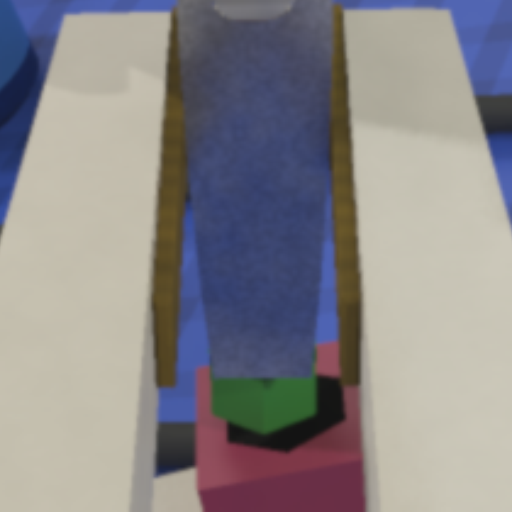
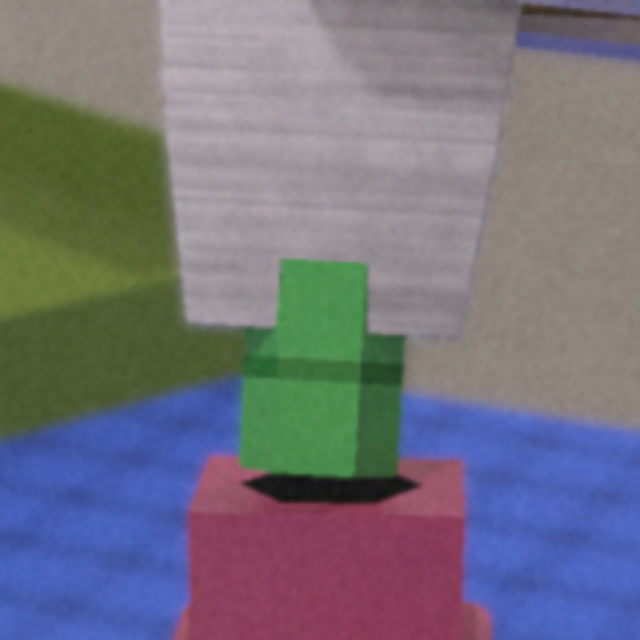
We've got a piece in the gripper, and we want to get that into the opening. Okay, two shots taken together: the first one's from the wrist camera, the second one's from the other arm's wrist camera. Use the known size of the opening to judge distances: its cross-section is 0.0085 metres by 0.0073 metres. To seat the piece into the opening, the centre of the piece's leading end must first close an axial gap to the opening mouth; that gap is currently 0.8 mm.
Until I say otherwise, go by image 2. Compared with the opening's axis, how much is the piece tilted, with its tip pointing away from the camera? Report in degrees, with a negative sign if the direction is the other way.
-11
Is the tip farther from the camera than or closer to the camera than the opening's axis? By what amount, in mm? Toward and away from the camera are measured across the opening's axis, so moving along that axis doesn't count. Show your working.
Image 2: tip at (318, 472), opening at (331, 484)
Image 1: tip at (263, 397), opening at (285, 409)
Let g be the gap along the axis, d the offset away from image 2's camera, and s the offset to the right in image 2
s ≈ -0.6 mm
In image 2 it looks 0.5 mm out along the axis: 0.97 g + 0.24 d = 0.5
In image 1 it looks -1.1 mm across the axis (right is positive): 1.0 d - 0.08 s = -1.1
Solving: g = 0.8 mm, d = -1.1 mm
So: Closer, 1.1 mm
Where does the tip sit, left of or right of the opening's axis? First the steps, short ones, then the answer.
Tip at (318, 472), opening at (331, 484)
Gap along the axis ≈ 0.8 mm
Pushed straight in, it lands at (318, 490)
Its miss has a component of 13.2 px left
Scale that way ≈ 21.91 px/mm
Offset = 13.2 / 21.91 = 0.6 mm
So: Left
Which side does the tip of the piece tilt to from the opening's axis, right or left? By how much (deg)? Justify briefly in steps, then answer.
Tip at (318, 472)
10 mm back along its center line: (330, 247)
If it were straight, that would be at (318, 250)
The difference has a component of 11.9 px right
At about 22.54 px/mm, that's 11.9 / 22.54 = 0.5 mm
Its tail end leans asin(0.5 / 10) = 3° that way, so its tip points left
So: Left, 3°
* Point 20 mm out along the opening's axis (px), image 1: (211, 132)
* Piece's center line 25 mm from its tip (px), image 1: (257, 42)
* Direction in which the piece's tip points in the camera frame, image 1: [0.02, 0.85, 0.52]
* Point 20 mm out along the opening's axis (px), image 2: (332, 31)
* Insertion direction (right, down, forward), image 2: [-0.01, 0.94, 0.35]
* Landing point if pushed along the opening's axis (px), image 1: (266, 407)
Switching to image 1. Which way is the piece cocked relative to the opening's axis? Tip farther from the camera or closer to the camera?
Farther
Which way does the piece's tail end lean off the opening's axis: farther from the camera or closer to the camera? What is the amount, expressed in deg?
Closer, 4°
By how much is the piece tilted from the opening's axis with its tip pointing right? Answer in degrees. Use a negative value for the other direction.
-11
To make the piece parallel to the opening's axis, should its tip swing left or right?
Right
